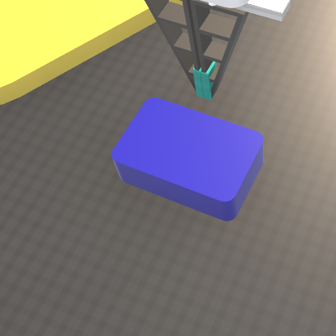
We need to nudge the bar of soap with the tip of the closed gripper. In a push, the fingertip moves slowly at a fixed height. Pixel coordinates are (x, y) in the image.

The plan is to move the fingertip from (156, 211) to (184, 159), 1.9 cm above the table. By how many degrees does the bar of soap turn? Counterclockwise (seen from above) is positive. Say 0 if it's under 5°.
0
